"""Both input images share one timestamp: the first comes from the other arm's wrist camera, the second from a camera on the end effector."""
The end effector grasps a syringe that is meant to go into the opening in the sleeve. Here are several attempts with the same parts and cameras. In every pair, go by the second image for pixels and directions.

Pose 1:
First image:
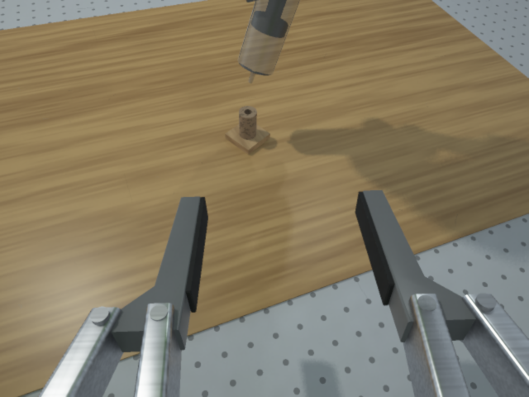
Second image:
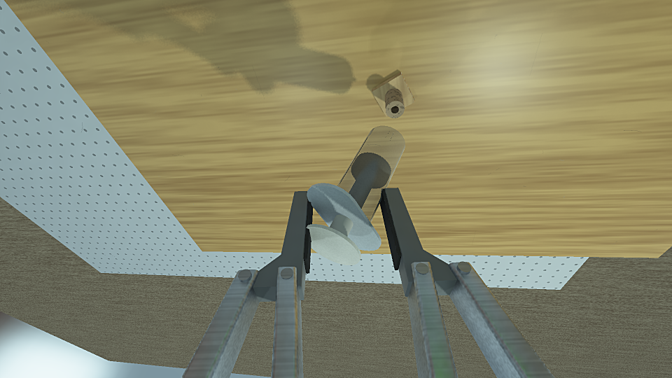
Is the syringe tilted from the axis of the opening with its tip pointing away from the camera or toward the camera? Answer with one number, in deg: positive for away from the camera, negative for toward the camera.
-3

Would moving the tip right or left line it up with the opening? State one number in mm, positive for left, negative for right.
-3.3
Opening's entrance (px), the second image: [395, 109]

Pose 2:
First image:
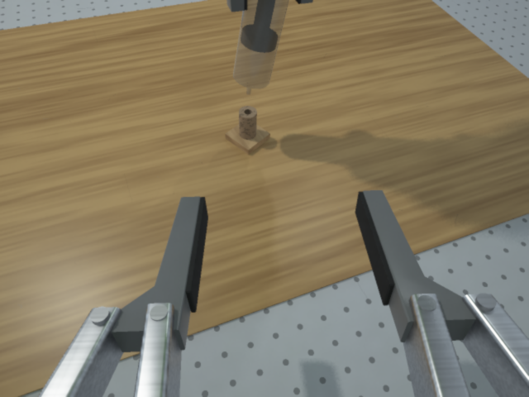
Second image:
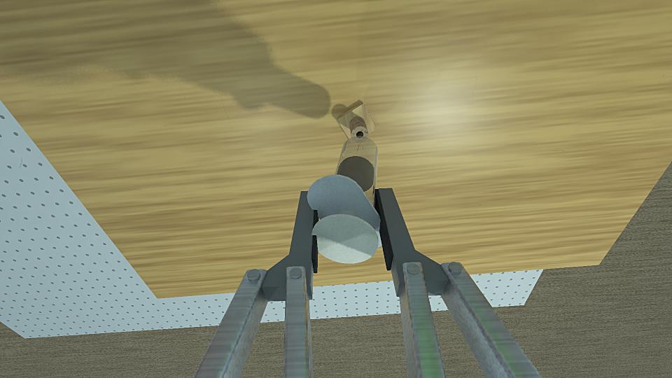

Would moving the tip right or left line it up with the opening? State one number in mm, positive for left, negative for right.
-0.8
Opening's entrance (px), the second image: [359, 134]
